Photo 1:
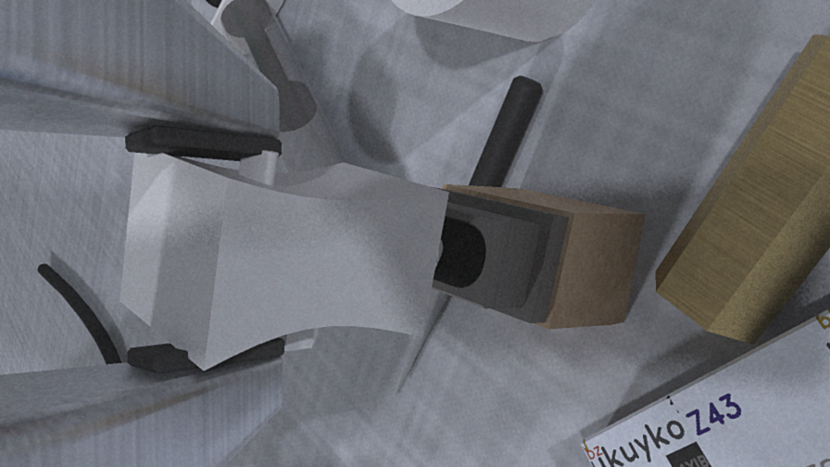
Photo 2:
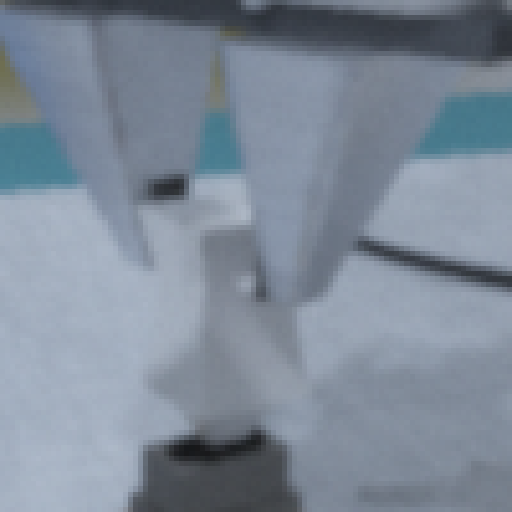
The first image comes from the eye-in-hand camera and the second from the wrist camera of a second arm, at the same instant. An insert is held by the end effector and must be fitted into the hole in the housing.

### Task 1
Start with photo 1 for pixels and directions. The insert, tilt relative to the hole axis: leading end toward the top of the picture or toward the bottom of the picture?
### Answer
up

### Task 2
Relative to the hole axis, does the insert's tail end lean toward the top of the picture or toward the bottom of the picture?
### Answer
down

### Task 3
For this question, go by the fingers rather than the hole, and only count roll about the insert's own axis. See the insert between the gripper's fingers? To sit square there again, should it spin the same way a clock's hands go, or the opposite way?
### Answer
It should spin the opposite way to a clock's hands, by 16°.

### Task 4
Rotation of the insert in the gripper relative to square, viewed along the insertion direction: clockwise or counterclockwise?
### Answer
Clockwise

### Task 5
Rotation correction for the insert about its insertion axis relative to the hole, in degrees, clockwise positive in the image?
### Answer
-2

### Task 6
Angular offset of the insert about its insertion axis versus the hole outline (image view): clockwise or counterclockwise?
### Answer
clockwise

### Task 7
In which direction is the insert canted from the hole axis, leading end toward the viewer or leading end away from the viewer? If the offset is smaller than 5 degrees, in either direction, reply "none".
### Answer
none

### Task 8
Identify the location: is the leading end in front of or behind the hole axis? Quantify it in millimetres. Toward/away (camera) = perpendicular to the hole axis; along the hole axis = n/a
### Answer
2.2 mm behind

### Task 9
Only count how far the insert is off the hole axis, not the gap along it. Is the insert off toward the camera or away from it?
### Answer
away

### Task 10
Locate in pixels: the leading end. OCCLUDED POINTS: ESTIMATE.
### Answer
[422, 243]

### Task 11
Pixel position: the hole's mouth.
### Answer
[436, 246]

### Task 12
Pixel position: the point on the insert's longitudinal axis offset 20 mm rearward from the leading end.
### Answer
[324, 245]

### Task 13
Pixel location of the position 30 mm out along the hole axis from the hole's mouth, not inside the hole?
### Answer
[283, 235]

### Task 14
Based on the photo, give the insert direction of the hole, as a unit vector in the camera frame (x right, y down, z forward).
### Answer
[0.69, 0.07, 0.72]

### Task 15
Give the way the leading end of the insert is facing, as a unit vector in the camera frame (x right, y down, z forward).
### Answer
[0.71, 0.00, 0.70]

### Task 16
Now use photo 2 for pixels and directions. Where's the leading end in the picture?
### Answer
[226, 436]

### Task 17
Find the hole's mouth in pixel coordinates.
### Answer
[216, 444]

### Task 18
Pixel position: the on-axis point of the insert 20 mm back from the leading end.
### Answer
[226, 334]

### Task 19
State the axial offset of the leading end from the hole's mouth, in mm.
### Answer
1.1

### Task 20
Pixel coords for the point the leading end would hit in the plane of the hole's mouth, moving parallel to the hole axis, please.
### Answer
[226, 441]

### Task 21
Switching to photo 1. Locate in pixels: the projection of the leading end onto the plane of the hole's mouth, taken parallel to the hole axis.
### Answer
[427, 243]
